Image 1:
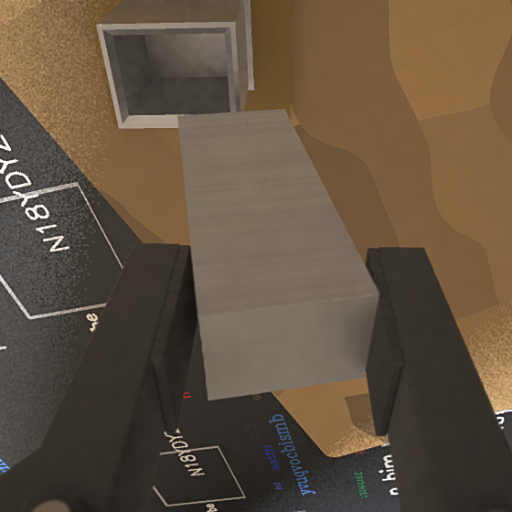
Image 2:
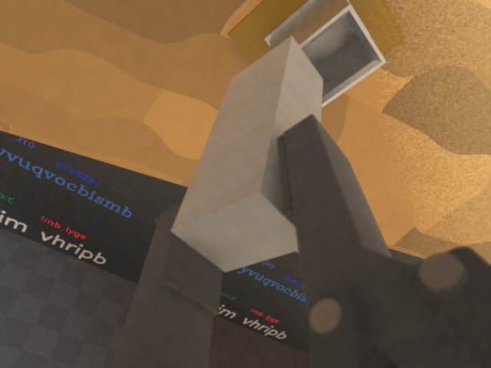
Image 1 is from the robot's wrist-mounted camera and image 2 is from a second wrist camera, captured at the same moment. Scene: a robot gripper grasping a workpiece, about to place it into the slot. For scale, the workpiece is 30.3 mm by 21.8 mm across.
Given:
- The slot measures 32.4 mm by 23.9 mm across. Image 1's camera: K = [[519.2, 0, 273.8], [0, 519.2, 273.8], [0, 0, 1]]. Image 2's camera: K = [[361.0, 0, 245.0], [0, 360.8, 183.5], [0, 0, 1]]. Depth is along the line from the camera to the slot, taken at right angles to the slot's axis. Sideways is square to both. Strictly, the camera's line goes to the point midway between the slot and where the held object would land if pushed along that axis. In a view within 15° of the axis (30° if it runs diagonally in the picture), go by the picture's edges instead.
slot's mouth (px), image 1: (173, 78)
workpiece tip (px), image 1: (233, 148)
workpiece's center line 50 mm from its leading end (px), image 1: (260, 247)
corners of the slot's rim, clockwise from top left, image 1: (110, 37), (223, 35), (230, 116), (127, 117)
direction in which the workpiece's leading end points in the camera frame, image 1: [-0.18, -0.63, 0.76]
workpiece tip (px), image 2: (276, 78)
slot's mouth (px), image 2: (329, 64)
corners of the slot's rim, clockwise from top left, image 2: (283, 67), (347, 17), (375, 61), (313, 105)
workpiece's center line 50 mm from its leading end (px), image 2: (258, 158)
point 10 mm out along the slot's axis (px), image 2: (333, 73)
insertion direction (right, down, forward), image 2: [0.02, -0.63, 0.78]
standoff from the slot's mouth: 15 mm
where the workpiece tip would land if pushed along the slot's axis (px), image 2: (274, 64)
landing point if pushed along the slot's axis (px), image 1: (237, 127)
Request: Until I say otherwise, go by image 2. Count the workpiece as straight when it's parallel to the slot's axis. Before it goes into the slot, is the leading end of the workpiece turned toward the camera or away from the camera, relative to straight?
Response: toward
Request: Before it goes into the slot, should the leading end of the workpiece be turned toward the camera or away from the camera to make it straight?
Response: away
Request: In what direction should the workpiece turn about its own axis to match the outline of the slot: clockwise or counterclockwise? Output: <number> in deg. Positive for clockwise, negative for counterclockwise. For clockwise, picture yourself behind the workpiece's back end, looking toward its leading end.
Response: -2
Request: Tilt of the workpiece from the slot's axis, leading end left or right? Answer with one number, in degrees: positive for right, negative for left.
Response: 11
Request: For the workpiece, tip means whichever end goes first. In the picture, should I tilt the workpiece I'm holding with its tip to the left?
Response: Yes
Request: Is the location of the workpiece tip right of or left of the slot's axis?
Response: left
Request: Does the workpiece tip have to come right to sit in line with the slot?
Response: yes
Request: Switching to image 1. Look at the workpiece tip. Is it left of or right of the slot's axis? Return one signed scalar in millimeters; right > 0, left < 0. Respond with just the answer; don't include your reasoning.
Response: 23
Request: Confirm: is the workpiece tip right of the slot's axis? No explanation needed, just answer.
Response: yes
